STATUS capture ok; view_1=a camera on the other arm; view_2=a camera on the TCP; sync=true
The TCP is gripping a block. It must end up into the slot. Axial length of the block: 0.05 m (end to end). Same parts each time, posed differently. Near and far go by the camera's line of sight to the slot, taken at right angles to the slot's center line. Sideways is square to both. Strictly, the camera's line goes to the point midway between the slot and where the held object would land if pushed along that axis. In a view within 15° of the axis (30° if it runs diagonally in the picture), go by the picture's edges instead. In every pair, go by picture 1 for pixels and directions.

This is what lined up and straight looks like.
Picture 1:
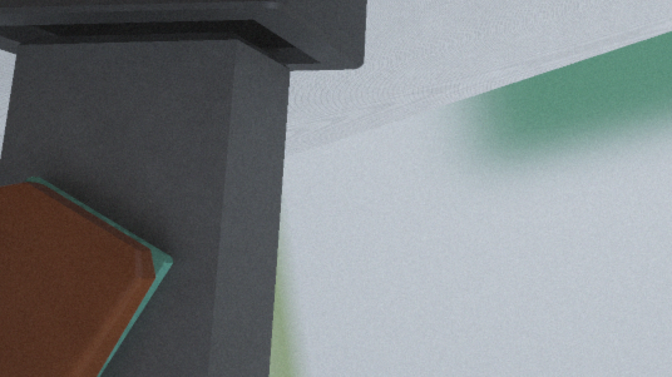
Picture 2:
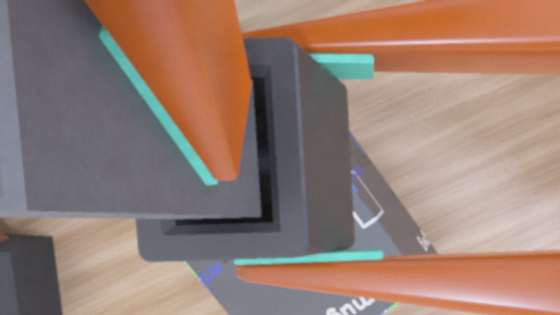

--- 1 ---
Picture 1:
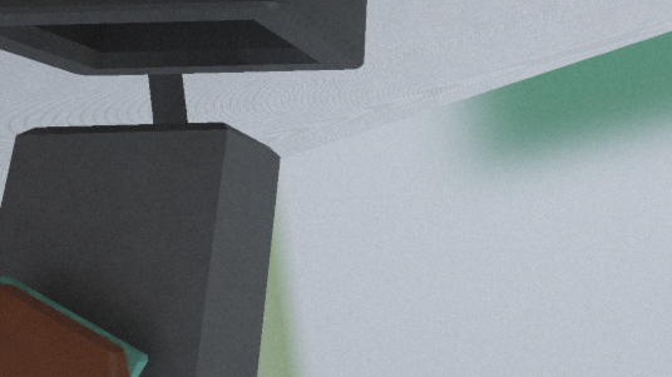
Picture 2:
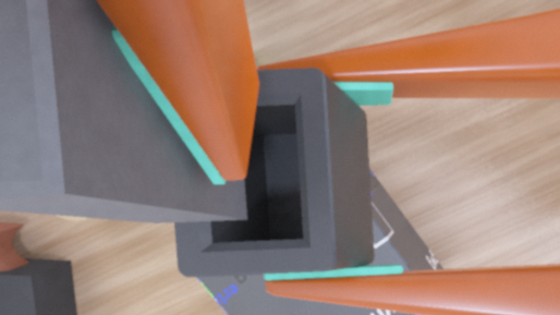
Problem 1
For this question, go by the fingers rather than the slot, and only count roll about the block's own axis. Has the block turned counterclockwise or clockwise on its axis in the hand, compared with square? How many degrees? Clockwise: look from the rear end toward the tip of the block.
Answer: Counterclockwise, 1 degree
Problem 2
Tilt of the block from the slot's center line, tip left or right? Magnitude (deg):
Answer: Right, 2 degrees
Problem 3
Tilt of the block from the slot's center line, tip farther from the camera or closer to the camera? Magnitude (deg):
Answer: Farther, 5 degrees
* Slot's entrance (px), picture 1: (165,46)
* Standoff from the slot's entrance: 8 mm

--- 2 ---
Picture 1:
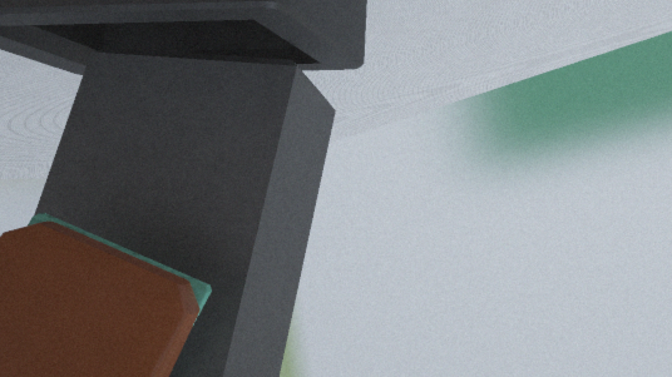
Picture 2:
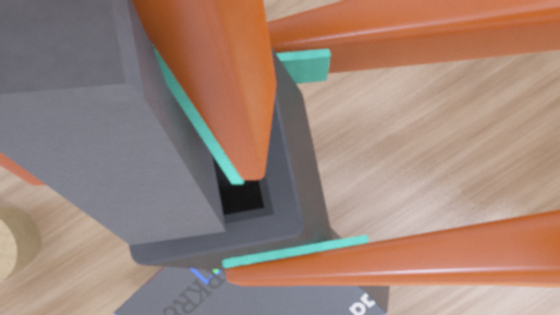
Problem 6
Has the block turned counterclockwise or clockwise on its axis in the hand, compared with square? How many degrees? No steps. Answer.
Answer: Counterclockwise, 10 degrees
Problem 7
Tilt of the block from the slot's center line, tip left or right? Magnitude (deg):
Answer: Right, 9 degrees
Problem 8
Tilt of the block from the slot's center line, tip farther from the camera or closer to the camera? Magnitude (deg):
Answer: Farther, 6 degrees
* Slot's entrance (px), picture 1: (165,46)
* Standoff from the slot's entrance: 2 mm

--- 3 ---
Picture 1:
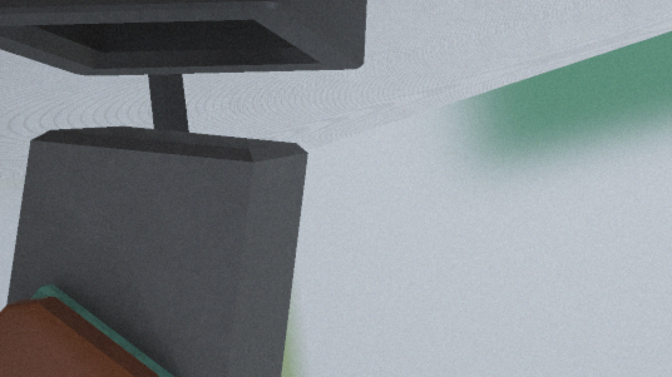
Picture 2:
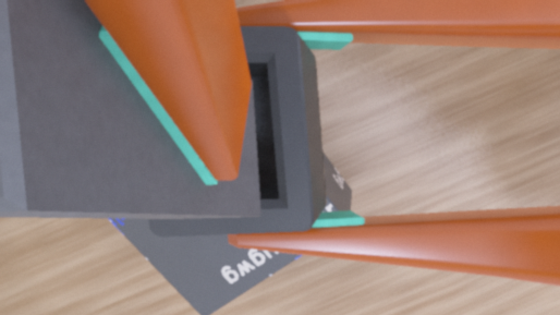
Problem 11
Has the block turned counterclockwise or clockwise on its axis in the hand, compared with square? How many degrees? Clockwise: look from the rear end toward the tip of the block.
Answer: 0 degrees
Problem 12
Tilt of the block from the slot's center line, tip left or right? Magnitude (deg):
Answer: Right, 1 degree
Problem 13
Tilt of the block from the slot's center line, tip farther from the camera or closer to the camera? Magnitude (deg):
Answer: Closer, 12 degrees
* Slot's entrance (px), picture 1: (165,46)
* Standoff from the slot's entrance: 8 mm

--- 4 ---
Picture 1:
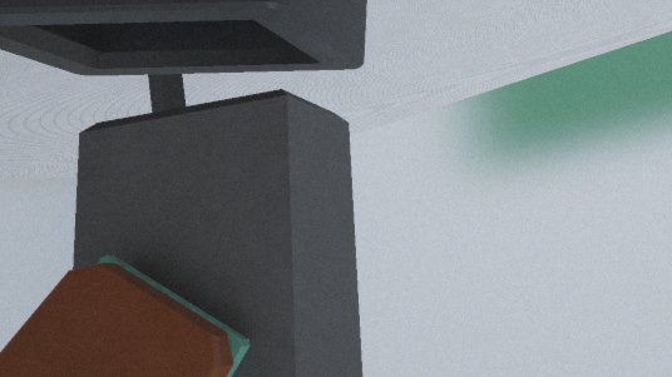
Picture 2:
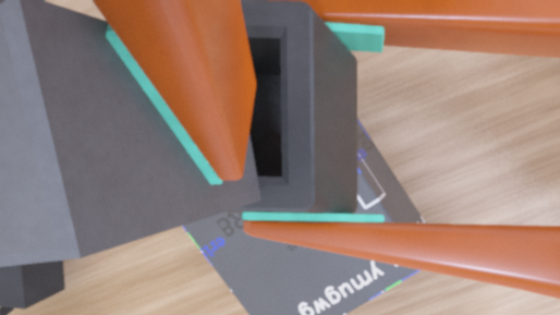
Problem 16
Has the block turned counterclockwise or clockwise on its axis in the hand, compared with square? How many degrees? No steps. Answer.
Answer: Counterclockwise, 4 degrees
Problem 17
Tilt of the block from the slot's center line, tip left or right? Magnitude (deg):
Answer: Left, 5 degrees
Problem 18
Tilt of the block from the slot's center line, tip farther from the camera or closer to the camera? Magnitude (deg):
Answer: Farther, 6 degrees
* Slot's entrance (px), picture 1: (165,46)
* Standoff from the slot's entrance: 6 mm

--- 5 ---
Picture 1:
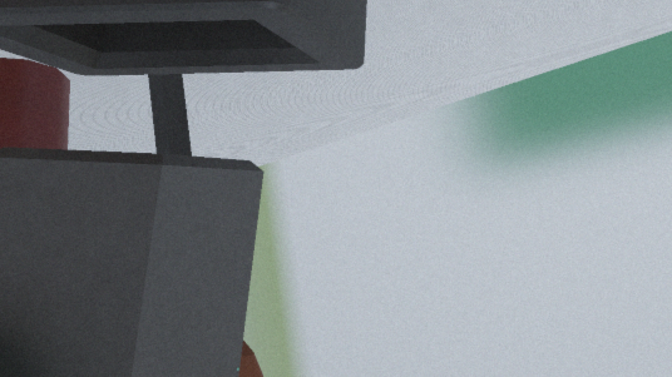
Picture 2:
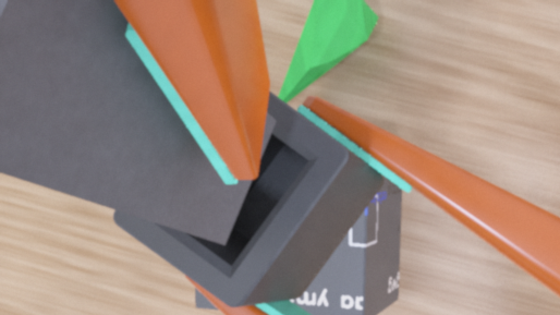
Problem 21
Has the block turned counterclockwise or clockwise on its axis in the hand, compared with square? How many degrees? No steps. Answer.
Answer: Clockwise, 23 degrees
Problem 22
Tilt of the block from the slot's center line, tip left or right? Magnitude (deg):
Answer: Right, 2 degrees
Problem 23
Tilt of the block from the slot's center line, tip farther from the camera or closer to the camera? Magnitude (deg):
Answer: Closer, 5 degrees
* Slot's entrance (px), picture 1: (165,46)
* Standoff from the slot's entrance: 10 mm
